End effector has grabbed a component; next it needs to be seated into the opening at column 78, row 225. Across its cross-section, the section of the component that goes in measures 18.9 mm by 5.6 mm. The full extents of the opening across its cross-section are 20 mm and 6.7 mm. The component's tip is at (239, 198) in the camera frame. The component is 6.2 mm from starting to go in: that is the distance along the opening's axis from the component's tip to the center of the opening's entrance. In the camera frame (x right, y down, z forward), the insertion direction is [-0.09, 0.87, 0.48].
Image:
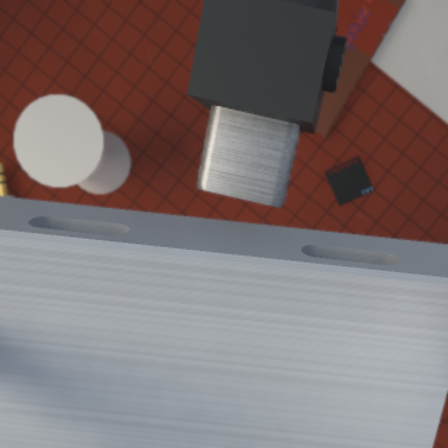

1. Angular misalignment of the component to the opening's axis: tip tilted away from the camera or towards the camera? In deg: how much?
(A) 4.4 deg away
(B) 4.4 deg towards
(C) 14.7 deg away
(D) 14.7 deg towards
D
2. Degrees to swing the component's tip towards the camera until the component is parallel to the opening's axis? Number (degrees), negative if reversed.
-14.7
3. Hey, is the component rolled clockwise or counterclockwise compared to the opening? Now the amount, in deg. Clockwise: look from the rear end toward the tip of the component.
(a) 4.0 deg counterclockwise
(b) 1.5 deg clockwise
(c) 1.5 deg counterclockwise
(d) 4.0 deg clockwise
d
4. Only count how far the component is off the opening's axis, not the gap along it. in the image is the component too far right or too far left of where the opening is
too far right
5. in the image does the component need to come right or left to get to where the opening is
left
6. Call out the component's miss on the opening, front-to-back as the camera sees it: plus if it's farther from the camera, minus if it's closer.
+2.2 mm
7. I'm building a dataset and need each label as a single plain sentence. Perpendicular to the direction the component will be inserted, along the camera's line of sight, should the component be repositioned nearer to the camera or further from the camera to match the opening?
It should be repositioned nearer to the camera.
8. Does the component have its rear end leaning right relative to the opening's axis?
yes
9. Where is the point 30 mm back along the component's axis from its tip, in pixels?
(270, 48)
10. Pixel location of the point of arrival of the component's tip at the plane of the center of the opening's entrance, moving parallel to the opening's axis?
(237, 226)
